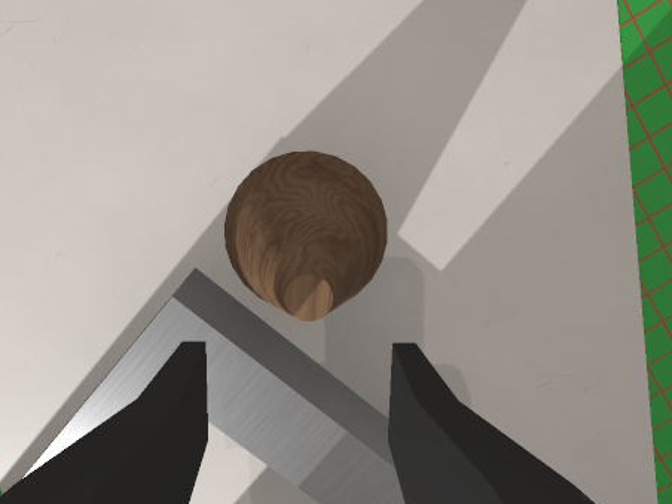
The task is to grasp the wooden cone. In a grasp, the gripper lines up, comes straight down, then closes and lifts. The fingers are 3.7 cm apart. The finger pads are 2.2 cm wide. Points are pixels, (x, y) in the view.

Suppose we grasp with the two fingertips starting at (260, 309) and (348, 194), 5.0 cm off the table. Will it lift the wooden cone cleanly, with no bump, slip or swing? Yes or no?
Yes
